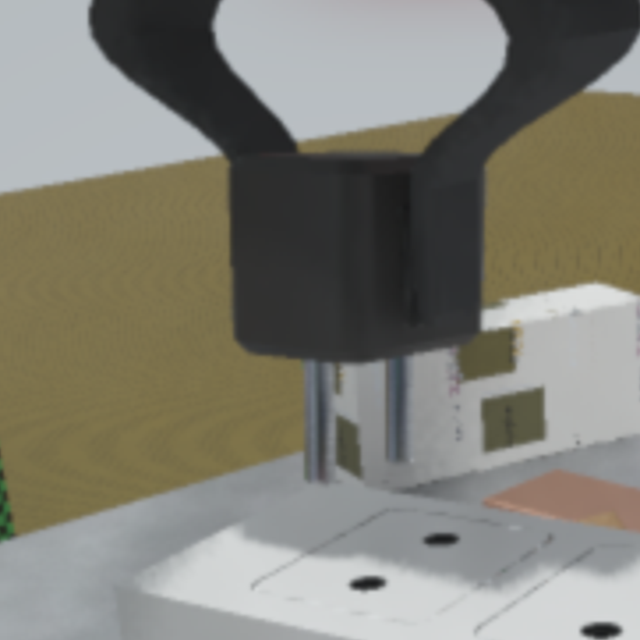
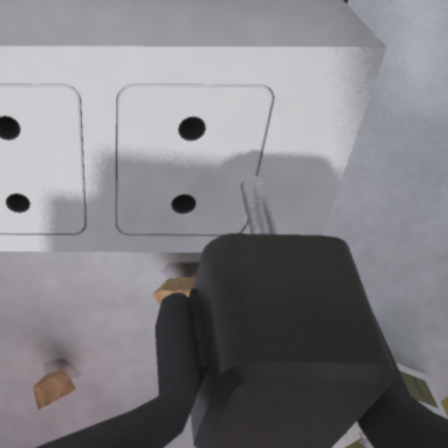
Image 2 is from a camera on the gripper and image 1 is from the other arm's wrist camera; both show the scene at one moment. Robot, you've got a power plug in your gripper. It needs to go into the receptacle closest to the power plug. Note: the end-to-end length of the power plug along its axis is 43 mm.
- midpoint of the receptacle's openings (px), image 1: (405, 560)
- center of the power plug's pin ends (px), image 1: (360, 471)
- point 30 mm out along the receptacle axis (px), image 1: (391, 352)
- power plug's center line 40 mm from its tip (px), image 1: (359, 180)
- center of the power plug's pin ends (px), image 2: (241, 217)
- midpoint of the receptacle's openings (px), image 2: (187, 168)
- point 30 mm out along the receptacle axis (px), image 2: (204, 267)
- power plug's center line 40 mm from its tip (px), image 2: (280, 405)
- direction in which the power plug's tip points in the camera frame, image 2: [0.01, -0.76, 0.65]
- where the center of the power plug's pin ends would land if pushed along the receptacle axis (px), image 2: (232, 186)
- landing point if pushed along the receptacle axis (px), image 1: (366, 539)
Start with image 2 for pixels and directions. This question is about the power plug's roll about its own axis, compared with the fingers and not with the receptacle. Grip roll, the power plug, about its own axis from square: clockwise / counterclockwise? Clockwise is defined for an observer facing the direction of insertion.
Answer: counterclockwise
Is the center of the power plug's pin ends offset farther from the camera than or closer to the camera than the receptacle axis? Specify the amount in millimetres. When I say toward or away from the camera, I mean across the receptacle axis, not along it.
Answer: farther, 7 mm
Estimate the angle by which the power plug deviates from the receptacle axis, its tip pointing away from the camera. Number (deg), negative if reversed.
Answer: -7.4
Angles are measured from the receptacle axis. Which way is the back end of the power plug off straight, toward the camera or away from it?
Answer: Away from the camera, by 7.4°.
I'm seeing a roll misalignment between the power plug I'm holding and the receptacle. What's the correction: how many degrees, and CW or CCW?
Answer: 1.6° CCW
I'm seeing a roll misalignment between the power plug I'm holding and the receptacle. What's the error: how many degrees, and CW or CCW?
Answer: 1.6° CW
